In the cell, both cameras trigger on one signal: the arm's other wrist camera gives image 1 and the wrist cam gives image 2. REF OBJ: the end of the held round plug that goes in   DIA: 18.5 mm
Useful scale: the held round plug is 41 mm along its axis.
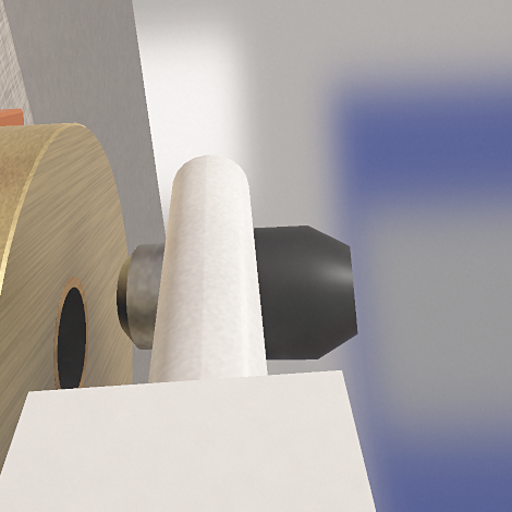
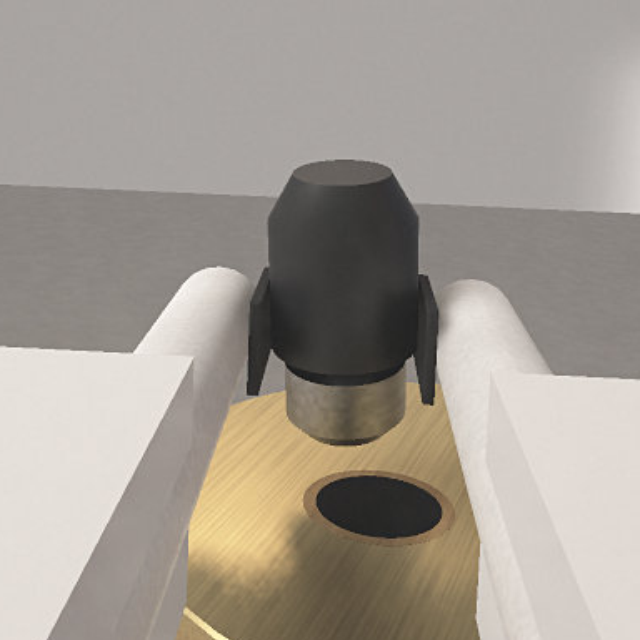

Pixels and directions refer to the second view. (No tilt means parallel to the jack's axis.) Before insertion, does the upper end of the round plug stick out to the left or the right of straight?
left

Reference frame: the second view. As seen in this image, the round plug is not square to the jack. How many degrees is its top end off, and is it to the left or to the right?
5 degrees, to the left

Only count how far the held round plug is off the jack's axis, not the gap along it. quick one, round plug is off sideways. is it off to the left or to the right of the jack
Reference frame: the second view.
to the left

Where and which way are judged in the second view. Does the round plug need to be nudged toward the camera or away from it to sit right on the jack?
Toward it

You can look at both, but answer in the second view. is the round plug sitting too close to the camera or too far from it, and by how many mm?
too far from the camera, 5 mm

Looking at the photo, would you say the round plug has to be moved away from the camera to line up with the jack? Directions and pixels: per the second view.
No

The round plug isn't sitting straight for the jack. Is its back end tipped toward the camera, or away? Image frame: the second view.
Toward

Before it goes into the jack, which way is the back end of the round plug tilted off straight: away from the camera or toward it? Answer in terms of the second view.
The back end is tilted 7° toward the camera.

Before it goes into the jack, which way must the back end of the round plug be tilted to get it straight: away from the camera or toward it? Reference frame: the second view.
The back end must be tilted 7° away from the camera.
